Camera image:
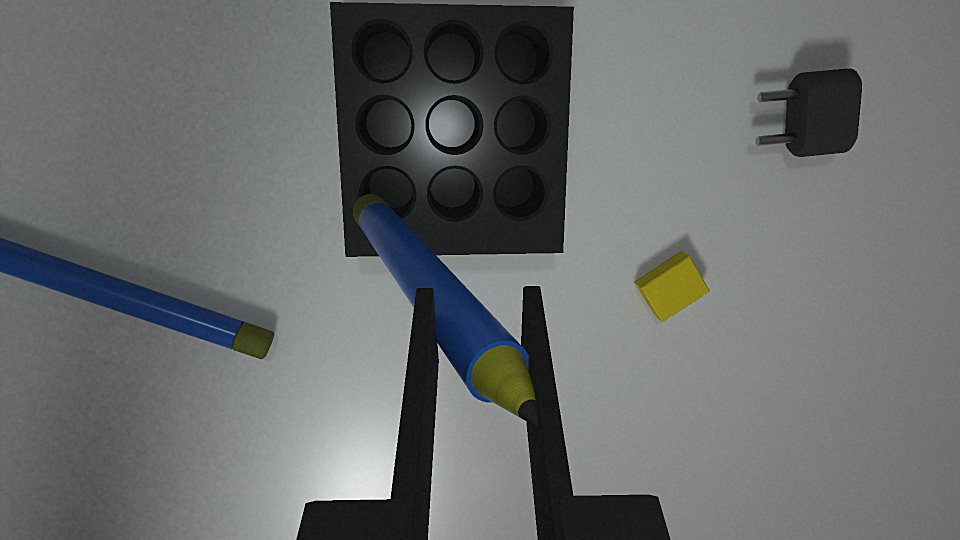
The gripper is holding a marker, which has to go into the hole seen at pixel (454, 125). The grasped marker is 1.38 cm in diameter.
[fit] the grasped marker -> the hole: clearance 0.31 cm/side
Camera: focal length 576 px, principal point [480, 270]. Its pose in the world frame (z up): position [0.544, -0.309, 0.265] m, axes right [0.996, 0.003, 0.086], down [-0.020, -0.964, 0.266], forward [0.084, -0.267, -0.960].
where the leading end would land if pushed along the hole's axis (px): [370, 209]
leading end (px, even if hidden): [369, 210]

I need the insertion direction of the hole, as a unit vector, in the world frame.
[0.00, 0.00, -1.00]

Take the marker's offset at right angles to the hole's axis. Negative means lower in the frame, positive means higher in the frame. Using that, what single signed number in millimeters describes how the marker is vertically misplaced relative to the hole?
-32.8 mm

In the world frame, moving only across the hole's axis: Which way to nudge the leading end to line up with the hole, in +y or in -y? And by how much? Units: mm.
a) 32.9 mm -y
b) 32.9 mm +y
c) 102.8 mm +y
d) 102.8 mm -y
b
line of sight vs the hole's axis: 3 degrees
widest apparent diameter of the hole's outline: 53 px
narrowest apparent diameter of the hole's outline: 51 px

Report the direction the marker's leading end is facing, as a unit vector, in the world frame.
[-0.28, 0.09, -0.96]
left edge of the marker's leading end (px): [355, 211]

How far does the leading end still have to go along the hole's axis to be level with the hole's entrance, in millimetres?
Hard to tell when looking along the axis: roughly 0 to 10 mm. A look from the side would help.
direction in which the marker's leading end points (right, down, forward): [-0.36, -0.33, 0.87]

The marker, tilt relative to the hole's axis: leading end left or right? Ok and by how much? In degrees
left, 16 degrees

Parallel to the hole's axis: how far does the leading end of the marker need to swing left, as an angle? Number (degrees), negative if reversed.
-16

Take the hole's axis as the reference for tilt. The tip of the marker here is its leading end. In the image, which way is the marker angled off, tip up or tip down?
Tip up

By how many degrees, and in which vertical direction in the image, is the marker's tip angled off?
5° up
